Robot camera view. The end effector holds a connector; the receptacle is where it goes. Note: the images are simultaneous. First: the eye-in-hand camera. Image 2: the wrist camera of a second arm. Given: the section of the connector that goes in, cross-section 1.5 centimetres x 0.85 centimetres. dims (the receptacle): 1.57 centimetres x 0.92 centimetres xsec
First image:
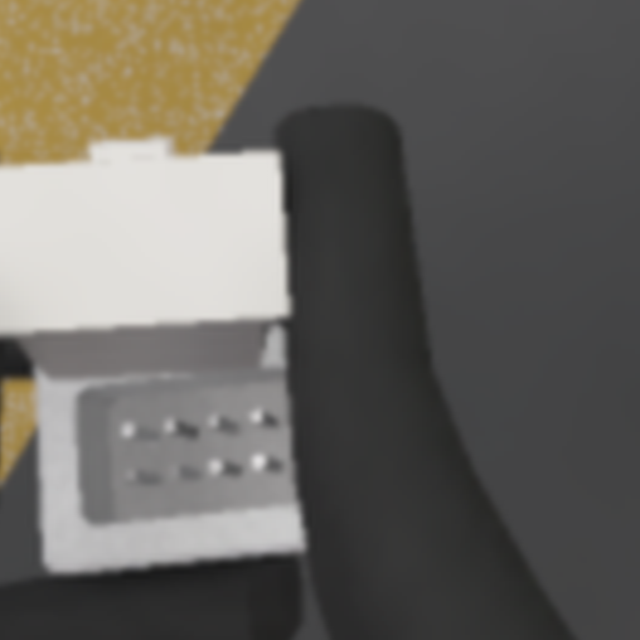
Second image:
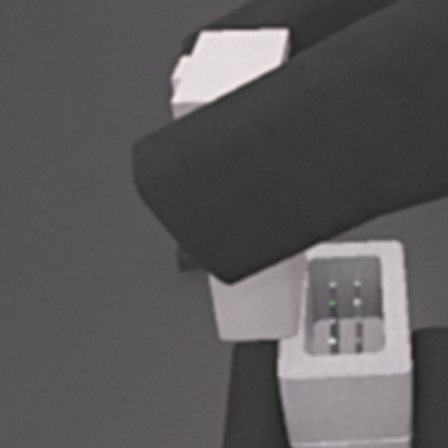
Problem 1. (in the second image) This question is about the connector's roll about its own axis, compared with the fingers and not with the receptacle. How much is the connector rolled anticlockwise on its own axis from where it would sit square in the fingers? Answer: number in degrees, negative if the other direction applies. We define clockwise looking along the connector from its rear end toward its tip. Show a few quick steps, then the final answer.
Across its tip, its midline runs from (229, 298) to (303, 296)
Square in the fingers, that would run from (229, 298) to (303, 296)
So it's rolled about 0°
Answer: 0
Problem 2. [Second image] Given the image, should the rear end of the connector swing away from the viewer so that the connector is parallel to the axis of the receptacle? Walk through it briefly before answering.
If it were straight, the connector would be seen about 44° from end-on
It's seen about 52° from end-on
Its rear end leans 52 - 44 = 8° away from the viewer, so its tip points toward the viewer
Answer: no
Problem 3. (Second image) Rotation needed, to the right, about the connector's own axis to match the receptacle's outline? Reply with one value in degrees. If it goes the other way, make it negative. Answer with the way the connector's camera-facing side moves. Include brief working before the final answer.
Across its tip, its midline runs from (229, 298) to (303, 296)
Matched to the receptacle, that would run from (228, 299) to (303, 295)
So it's rolled about 2° to the left
Answer: +2
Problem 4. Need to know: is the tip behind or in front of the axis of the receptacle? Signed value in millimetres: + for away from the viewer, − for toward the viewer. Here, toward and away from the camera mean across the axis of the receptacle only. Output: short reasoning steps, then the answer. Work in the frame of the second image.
Tip at (266, 297), receptacle at (344, 302)
Gap along the axis ≈ 3.0 mm
Pushed straight in, it lands at (269, 315)
Its miss has a component of 2.8 px toward the viewer
Scale that way ≈ 6.27 px/mm
Offset = 2.8 / 6.27 = 0.4 mm
Answer: -0.4
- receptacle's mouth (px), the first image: (189, 444)
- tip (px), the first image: (152, 311)
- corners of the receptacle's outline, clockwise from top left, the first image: (73, 387), (297, 362), (310, 503), (80, 527)
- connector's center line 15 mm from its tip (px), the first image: (143, 279)
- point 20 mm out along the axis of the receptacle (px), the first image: (133, 427)
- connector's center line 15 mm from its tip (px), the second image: (251, 185)
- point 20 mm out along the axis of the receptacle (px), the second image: (333, 171)
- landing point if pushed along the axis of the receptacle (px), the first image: (160, 316)
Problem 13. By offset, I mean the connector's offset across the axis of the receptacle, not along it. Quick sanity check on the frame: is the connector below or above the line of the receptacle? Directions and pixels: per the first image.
Above
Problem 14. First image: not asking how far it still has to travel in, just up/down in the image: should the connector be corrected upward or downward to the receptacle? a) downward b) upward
a
